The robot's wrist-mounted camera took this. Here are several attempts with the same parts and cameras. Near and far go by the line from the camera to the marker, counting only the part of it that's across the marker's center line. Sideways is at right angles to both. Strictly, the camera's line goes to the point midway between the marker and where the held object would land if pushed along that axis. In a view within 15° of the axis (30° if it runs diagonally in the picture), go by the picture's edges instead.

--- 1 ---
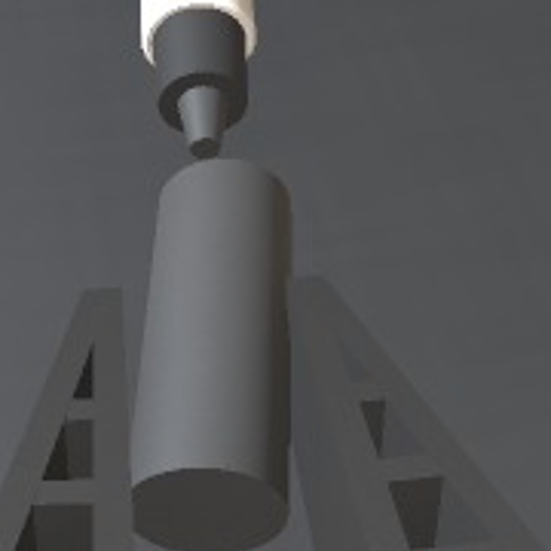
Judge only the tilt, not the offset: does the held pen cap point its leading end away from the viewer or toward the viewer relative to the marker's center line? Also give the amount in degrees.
away, 7 deg
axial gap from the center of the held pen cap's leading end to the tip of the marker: 11.1 mm

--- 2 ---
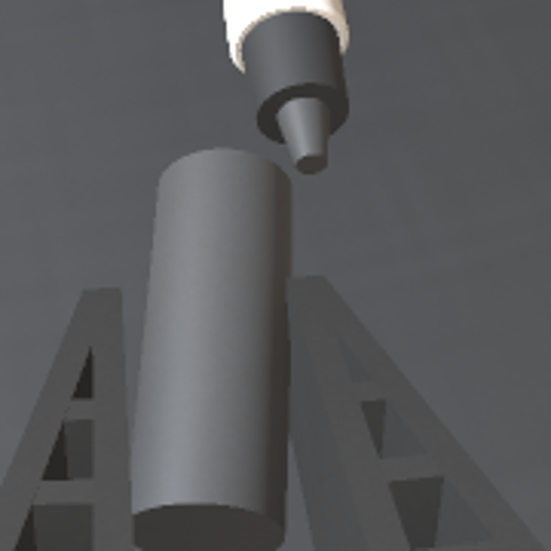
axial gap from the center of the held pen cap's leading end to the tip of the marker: 3.5 mm

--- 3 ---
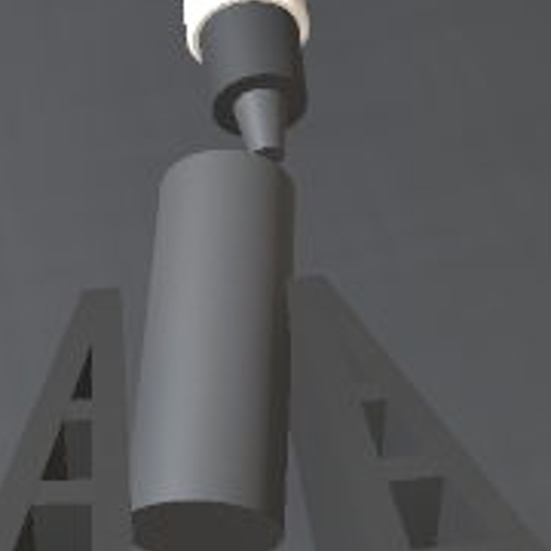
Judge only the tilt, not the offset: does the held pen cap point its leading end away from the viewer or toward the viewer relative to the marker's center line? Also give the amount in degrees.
away, 2 deg
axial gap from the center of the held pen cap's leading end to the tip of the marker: 2.2 mm

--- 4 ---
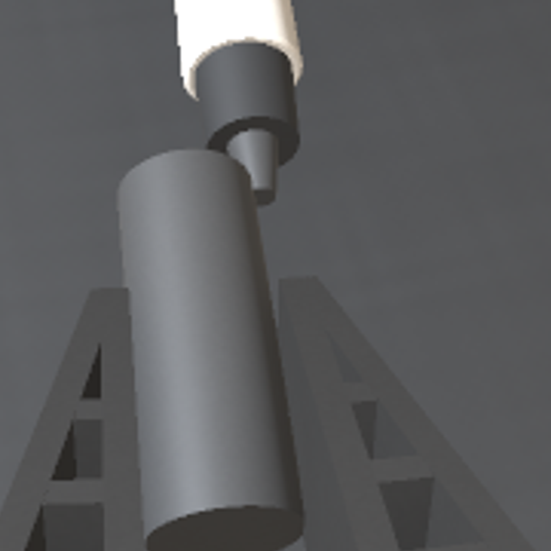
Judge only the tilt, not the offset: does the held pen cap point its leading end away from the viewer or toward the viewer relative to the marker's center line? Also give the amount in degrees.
0 deg
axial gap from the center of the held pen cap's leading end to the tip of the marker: 1.0 mm

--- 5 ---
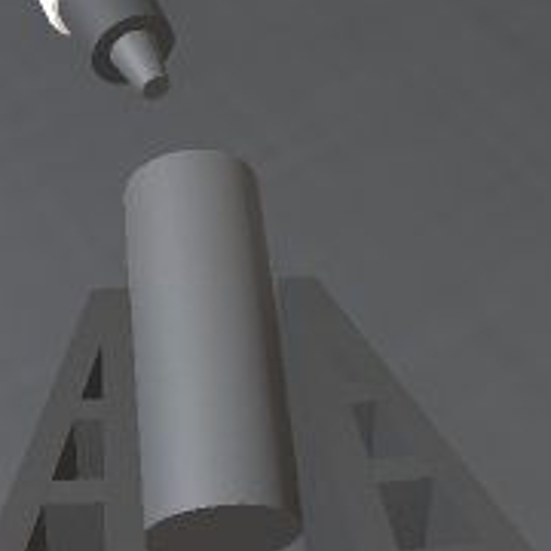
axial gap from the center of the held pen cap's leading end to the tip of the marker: 19.1 mm

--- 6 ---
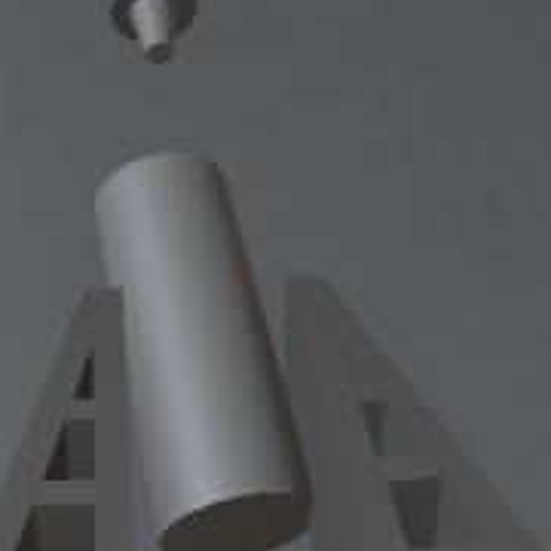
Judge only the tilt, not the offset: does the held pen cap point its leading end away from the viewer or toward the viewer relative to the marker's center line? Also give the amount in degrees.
away, 1 deg
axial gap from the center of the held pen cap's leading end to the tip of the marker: 24.4 mm

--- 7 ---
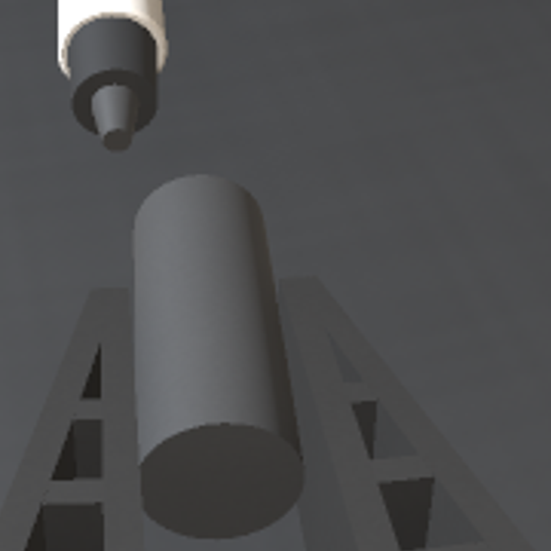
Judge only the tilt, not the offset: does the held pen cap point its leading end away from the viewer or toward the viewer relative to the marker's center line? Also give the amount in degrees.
away, 9 deg
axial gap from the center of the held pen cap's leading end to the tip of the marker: 17.5 mm
